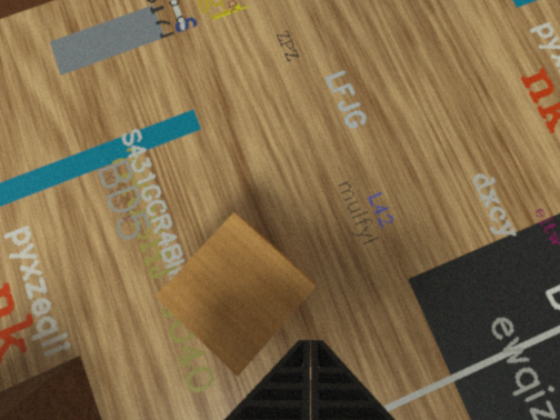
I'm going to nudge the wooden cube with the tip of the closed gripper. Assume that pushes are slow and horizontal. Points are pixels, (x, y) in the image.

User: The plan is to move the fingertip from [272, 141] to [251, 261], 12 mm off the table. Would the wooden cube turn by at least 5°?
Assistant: Yes.
